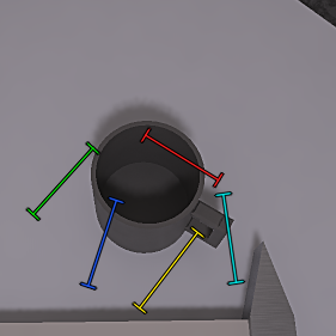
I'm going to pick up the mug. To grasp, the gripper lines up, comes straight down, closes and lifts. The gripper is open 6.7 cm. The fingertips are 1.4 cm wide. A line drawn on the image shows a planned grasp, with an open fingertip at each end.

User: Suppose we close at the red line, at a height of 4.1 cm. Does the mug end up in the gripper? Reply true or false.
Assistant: false
